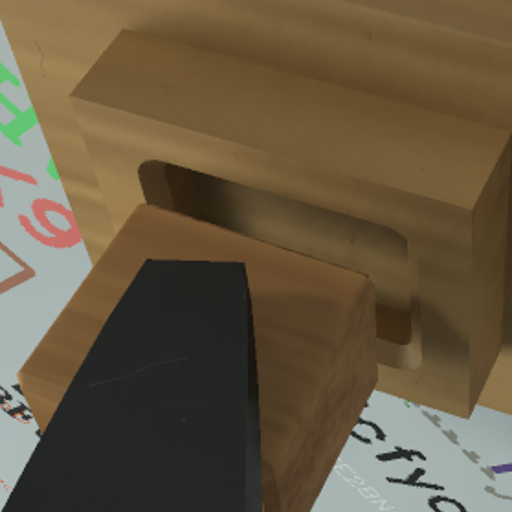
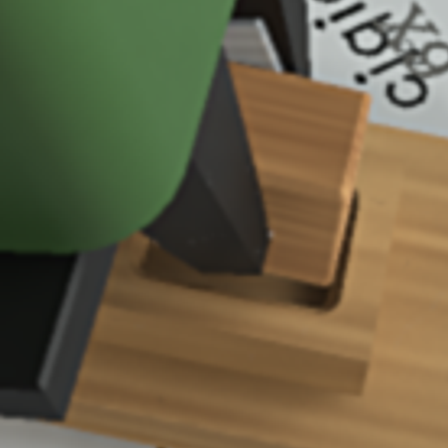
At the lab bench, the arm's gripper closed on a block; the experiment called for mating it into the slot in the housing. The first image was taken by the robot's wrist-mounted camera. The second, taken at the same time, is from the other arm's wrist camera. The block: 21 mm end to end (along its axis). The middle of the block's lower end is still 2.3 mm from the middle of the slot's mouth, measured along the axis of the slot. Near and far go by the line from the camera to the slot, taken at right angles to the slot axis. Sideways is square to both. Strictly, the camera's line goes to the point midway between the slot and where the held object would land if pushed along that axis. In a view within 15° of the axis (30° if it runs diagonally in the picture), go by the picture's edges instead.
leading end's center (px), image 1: (265, 289)
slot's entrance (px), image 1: (283, 270)
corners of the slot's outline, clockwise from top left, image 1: (151, 170), (399, 243), (405, 361), (186, 292)
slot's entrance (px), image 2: (244, 228)
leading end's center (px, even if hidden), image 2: (253, 216)
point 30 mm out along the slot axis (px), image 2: (263, 90)
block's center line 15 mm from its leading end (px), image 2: (262, 149)
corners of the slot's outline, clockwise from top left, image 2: (167, 154), (348, 191), (326, 304), (138, 265)
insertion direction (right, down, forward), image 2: [-0.04, 0.60, 0.80]
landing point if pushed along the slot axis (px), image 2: (251, 225)
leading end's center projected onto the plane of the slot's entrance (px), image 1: (276, 271)
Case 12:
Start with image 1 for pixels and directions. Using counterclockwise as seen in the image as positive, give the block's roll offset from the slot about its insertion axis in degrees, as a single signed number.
-2
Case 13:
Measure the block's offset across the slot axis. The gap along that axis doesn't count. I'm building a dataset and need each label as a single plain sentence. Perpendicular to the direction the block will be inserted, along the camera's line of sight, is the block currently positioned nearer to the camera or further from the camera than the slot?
It is positioned further from the camera.
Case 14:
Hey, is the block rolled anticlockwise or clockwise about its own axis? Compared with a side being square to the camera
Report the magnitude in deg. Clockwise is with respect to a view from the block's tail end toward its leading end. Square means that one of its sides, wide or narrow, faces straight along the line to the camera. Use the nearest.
24 degrees anticlockwise
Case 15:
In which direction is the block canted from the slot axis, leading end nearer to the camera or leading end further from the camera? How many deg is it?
0 degrees
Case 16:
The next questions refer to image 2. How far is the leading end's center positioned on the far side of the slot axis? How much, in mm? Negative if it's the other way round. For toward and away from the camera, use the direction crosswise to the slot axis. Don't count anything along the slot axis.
+0.5
